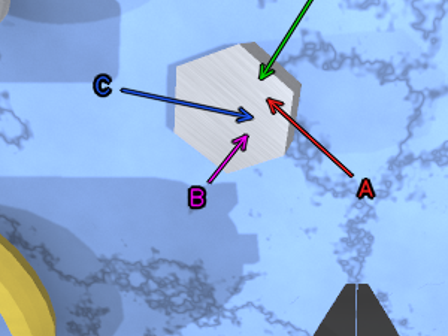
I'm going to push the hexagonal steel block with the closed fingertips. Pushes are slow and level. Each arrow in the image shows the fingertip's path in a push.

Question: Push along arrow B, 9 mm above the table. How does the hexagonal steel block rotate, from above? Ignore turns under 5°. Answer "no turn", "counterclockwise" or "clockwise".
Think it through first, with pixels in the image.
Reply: The push goes from [209, 181] to [246, 136].
In the image, it goes mostly up.
The center of mass is at [240, 107].
The push's line passes right of the center of mass.
Pushing up, right of the center of mass, turns it counterclockwise.
Answer: counterclockwise
